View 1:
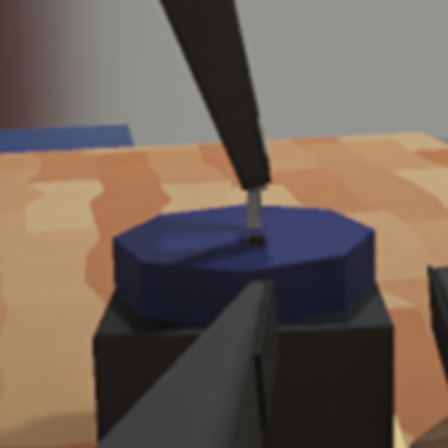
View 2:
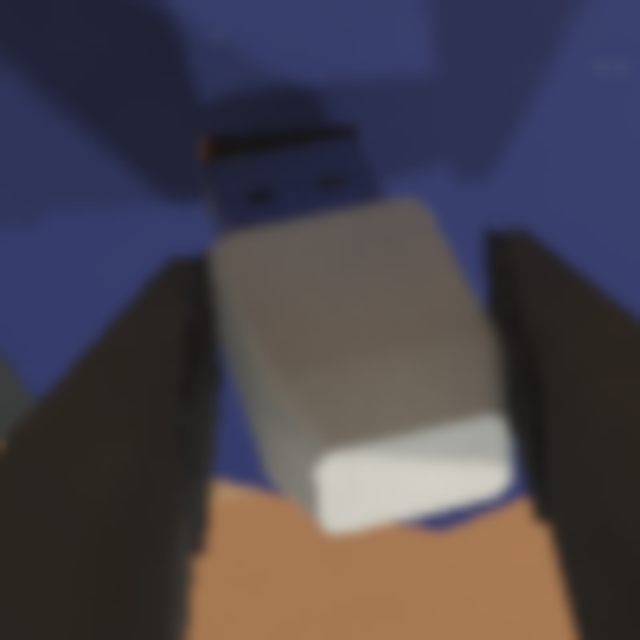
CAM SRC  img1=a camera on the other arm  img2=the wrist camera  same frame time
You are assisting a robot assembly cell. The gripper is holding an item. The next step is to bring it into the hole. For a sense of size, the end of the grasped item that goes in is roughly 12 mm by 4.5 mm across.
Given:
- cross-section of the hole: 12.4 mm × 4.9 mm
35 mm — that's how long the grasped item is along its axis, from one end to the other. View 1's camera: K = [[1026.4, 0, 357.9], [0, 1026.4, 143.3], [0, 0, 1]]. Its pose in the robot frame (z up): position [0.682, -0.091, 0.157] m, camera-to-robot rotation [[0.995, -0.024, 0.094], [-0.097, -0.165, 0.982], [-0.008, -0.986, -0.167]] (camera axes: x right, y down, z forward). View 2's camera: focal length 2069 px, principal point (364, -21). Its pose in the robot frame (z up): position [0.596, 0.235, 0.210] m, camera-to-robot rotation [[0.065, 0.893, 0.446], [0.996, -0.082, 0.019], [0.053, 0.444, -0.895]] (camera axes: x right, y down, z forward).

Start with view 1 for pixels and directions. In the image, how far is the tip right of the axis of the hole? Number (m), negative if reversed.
-0.0008
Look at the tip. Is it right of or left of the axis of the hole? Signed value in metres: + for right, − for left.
-0.0008
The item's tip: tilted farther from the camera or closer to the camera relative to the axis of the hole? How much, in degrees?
Closer, 12.4°
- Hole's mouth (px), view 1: (256, 240)
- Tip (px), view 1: (253, 228)
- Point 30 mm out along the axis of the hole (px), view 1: (254, 148)
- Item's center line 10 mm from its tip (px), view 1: (254, 197)
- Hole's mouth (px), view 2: (279, 157)
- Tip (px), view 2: (280, 174)
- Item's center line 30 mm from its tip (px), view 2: (390, 421)
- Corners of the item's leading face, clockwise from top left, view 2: (200, 165), (354, 134), (358, 183), (206, 214)
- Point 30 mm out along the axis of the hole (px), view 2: (287, 398)
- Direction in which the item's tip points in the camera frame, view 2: [-0.27, -0.44, 0.86]
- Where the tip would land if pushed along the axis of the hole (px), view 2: (279, 148)
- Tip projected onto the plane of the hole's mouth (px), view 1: (254, 240)
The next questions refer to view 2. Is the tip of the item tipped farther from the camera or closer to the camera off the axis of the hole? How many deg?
Closer, 1.1°
